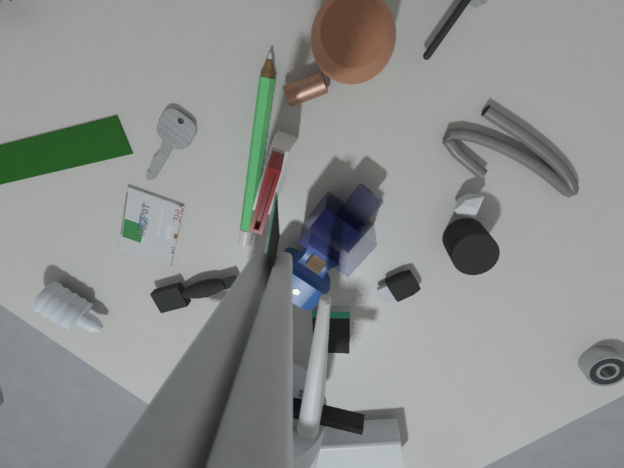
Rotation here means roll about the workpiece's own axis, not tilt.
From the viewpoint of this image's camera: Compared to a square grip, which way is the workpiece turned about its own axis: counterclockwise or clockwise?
Clockwise

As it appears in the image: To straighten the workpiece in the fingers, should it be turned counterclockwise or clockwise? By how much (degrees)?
Counterclockwise, 12 deg

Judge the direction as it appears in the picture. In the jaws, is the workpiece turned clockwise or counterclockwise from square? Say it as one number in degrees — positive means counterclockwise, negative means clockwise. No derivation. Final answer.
-12

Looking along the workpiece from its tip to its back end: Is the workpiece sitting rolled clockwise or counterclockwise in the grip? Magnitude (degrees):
Counterclockwise, 12 deg
